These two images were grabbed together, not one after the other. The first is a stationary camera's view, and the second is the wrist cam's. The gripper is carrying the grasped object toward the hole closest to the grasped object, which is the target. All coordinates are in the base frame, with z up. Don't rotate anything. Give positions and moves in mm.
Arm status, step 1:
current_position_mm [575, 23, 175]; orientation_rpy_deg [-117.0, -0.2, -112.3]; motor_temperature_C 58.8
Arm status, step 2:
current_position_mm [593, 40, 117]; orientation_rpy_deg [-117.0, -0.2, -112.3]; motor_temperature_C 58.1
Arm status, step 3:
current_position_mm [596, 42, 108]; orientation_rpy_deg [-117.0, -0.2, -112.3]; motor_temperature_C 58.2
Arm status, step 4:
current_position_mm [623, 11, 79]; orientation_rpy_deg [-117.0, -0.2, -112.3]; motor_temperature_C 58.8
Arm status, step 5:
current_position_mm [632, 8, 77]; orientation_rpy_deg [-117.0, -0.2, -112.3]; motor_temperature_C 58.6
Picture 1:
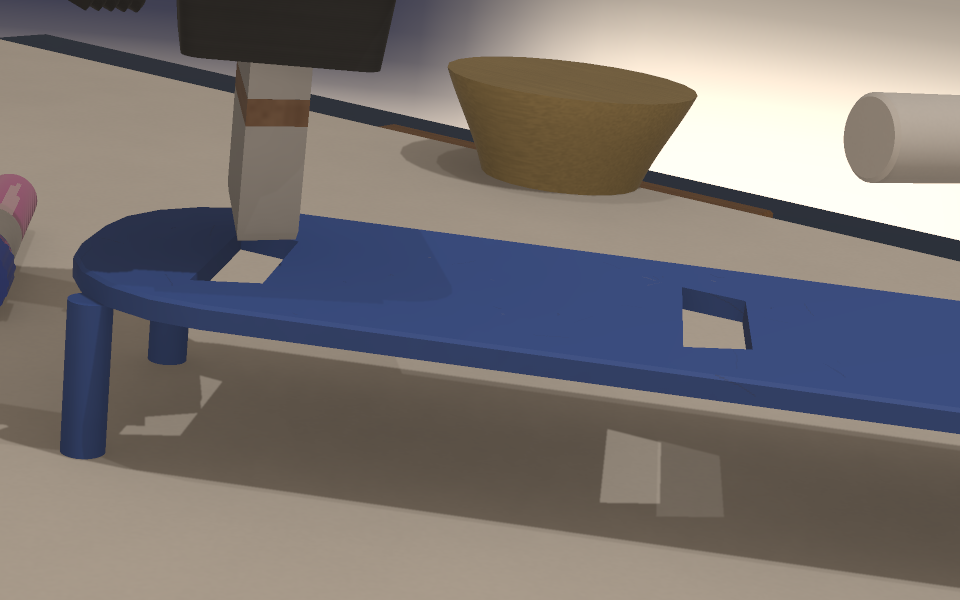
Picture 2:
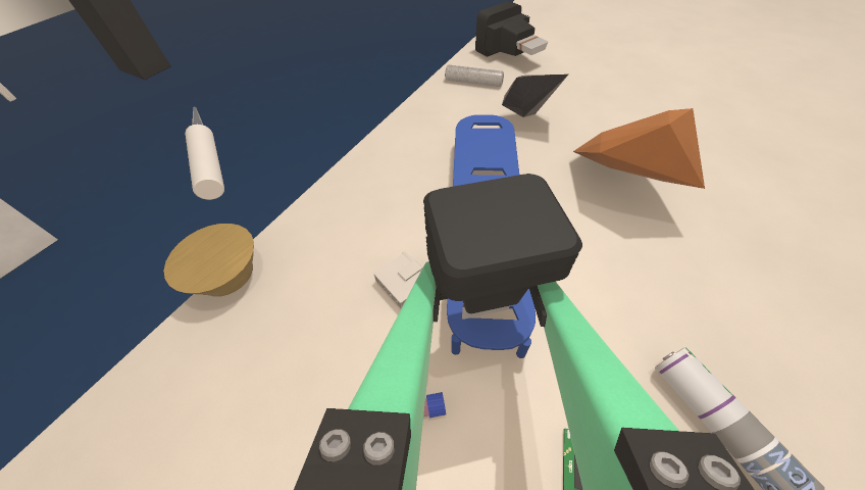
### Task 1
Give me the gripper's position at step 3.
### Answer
[596, 42, 108]
